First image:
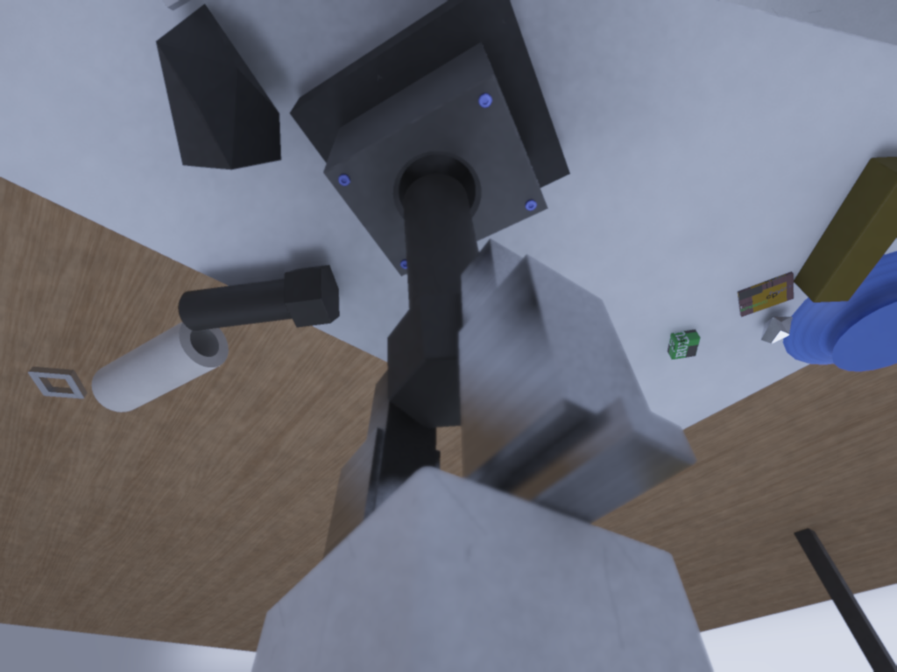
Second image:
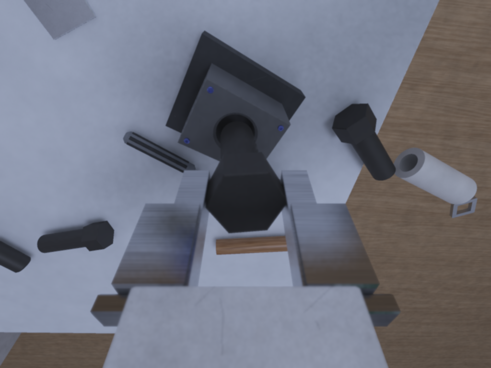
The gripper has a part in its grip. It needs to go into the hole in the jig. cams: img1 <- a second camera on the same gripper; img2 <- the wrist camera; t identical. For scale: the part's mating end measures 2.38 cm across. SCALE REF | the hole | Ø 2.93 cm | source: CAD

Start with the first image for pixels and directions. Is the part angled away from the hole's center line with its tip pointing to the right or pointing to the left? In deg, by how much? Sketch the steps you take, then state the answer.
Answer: Tip at (435, 200)
50 mm back along its center line: (447, 294)
If it were straight, that would be at (437, 282)
The difference has a component of 9.8 px to the right
At about 3.36 px/mm, that's 9.8 / 3.36 = 2.9 mm
Its back end leans asin(2.9 / 50) = 3° that way, so its tip points to the left
Answer: 3 degrees left

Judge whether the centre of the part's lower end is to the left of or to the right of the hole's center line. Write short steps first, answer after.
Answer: Tip at (435, 200), hole at (437, 195)
Gap along the axis ≈ 2.7 mm
Pushed straight in, it lands at (435, 196)
Its miss has a component of 2.3 px to the left
Scale that way ≈ 2.66 px/mm
Offset = 2.3 / 2.66 = 0.9 mm
Answer: Left

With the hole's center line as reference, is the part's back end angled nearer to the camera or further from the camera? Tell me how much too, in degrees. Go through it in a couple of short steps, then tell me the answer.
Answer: Tip at (435, 200)
50 mm back along its center line: (447, 294)
If it were straight, that would be at (437, 282)
The difference has a component of 13.5 px further from the camera
At about 2.65 px/mm, that's 13.5 / 2.65 = 5.1 mm
Its back end leans asin(5.1 / 50) = 6° that way, so its tip points nearer to the camera
Answer: 6 degrees further

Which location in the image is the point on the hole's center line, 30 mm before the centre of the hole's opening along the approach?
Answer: (439, 238)

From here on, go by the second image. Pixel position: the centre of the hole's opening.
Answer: (235, 134)

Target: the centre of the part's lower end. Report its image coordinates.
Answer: (236, 136)

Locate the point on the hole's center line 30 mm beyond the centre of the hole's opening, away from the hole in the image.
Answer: (235, 154)

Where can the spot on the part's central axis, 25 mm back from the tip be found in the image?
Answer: (238, 150)

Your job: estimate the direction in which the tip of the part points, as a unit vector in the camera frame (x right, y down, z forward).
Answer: [-0.08, -0.52, 0.85]

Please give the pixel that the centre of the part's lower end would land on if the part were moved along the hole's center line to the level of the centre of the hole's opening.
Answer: (236, 134)

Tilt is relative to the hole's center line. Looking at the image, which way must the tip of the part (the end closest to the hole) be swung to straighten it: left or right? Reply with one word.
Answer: right
